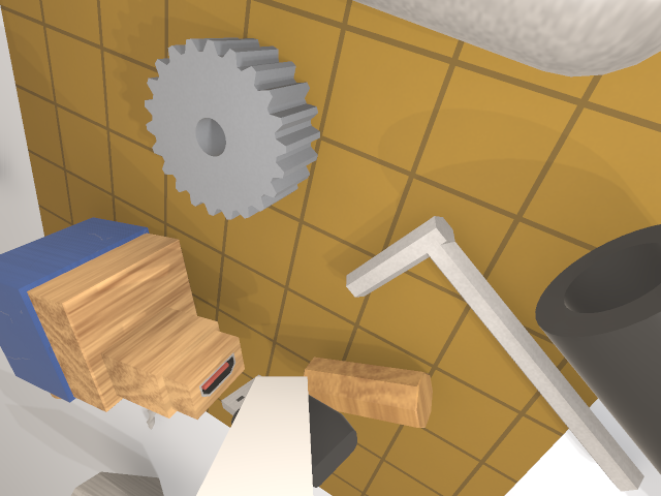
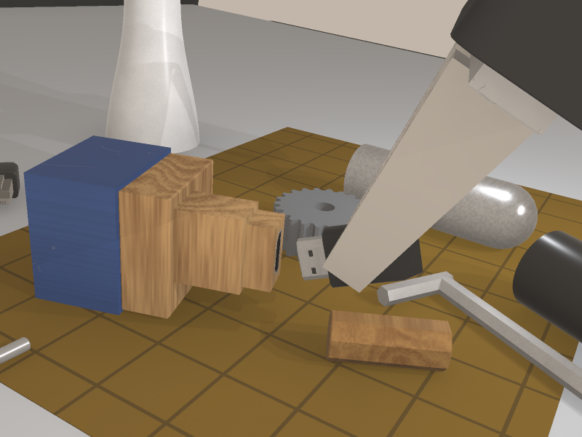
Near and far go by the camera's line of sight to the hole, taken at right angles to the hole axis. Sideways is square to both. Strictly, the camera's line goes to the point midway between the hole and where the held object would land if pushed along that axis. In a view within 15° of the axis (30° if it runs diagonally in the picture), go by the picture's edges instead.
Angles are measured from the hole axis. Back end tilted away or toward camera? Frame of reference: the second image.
toward
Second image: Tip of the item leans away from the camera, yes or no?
Yes
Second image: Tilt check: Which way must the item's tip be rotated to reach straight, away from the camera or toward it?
The tip must be rotated 3° toward the camera.
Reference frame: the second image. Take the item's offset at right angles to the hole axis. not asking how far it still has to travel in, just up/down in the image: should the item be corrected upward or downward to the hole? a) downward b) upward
b
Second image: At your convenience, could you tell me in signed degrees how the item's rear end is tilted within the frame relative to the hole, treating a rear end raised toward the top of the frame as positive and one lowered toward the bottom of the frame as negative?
+16°
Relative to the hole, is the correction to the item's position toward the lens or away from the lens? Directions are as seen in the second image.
Away from the lens
